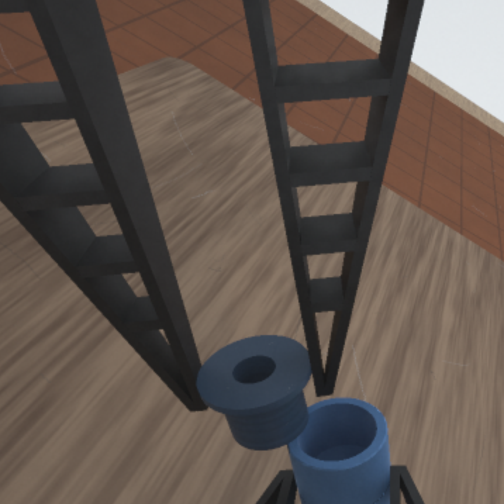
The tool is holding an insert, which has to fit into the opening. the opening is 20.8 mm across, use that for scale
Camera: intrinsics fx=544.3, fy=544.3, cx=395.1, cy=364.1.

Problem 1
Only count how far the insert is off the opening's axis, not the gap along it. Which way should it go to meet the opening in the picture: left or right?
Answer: Right
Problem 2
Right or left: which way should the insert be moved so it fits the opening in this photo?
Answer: right
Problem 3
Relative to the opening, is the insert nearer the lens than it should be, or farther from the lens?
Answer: Farther
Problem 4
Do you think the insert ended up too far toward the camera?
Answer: No
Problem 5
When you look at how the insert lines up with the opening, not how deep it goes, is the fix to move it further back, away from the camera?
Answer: No
